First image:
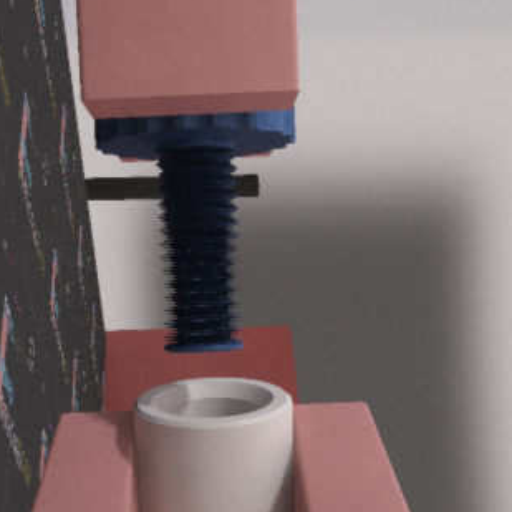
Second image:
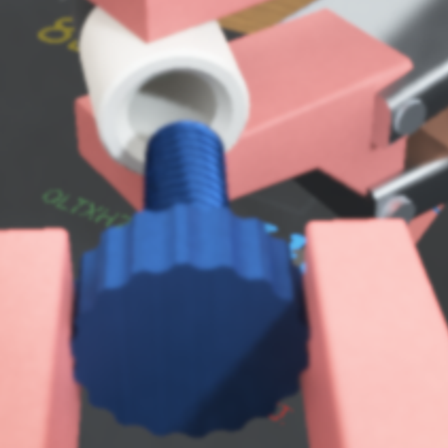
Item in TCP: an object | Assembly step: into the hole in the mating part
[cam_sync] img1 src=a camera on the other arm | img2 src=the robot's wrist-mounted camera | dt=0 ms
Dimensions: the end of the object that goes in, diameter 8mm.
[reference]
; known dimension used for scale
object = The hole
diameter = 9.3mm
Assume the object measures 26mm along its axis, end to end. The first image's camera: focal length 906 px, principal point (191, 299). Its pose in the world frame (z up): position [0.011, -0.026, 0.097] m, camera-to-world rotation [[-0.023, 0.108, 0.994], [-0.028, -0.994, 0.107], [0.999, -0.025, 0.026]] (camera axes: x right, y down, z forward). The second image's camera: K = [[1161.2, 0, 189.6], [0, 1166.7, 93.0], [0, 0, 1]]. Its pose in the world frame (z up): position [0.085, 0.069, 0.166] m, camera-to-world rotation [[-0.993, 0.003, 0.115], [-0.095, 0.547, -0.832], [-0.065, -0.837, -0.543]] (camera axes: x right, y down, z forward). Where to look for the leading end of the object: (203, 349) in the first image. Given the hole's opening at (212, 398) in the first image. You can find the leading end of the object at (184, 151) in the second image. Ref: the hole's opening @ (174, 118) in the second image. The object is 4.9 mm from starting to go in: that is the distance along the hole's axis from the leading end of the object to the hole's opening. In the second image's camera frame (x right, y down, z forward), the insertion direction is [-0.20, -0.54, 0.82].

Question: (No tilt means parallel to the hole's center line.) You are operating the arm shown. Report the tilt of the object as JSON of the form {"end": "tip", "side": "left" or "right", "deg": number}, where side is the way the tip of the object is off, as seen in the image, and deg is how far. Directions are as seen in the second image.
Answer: {"end": "tip", "side": "right", "deg": 10}
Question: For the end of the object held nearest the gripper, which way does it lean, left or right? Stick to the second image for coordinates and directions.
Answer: left
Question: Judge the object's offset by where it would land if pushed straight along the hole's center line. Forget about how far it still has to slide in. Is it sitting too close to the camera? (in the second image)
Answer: No
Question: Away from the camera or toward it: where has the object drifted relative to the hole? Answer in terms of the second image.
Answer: Away from it
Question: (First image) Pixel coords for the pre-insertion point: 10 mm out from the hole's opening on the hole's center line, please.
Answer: (208, 297)
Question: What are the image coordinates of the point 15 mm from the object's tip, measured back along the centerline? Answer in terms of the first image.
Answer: (197, 193)
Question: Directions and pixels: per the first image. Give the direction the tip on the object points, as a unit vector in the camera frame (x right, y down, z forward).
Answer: [0.04, 1.00, 0.01]
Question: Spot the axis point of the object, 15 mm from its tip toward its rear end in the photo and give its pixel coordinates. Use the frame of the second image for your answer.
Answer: (187, 256)
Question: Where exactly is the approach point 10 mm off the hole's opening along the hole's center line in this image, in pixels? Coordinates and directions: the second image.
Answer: (195, 178)
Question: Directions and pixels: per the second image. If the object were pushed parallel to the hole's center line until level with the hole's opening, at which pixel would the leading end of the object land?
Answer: (175, 123)
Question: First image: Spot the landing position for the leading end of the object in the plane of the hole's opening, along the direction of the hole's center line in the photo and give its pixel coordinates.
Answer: (205, 398)
